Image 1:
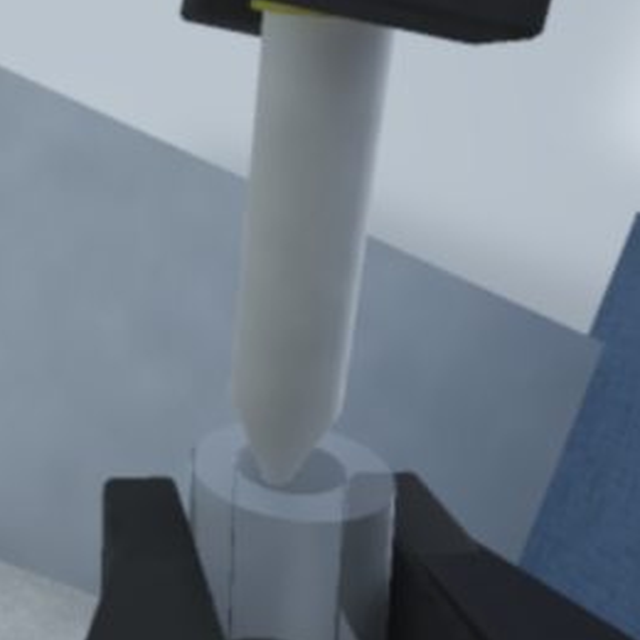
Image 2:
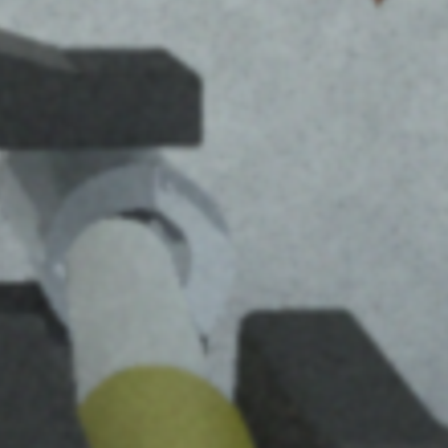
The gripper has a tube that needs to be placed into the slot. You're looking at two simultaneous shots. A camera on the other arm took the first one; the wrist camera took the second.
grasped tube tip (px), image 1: (275, 477)
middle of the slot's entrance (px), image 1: (289, 465)
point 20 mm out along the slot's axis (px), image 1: (297, 273)
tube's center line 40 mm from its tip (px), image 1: (322, 70)
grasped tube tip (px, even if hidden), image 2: (112, 241)
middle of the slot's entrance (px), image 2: (139, 261)
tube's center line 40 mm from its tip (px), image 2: (151, 420)
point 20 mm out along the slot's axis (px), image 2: (201, 338)
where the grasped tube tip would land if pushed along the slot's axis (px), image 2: (111, 239)
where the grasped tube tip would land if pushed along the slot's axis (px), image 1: (275, 480)
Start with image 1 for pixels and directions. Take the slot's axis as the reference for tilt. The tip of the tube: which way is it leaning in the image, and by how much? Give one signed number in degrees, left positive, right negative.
4°
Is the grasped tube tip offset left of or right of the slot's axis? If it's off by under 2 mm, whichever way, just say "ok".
ok
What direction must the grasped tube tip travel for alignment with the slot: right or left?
right
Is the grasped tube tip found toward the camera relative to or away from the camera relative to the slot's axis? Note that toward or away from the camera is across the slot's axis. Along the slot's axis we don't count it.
toward
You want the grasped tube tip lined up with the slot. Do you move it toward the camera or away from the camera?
away
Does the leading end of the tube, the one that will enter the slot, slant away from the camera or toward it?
away
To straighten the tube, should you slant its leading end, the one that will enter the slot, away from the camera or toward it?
toward
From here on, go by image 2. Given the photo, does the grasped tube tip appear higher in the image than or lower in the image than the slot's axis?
higher
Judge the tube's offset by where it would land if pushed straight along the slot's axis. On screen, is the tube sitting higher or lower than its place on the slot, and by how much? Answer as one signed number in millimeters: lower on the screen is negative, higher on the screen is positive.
+2.3 mm
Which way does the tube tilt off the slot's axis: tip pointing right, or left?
right
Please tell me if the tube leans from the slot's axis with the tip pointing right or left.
right
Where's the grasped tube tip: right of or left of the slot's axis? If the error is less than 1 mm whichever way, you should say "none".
left
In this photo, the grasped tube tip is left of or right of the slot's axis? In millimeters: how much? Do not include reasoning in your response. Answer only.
left, 2.8 mm
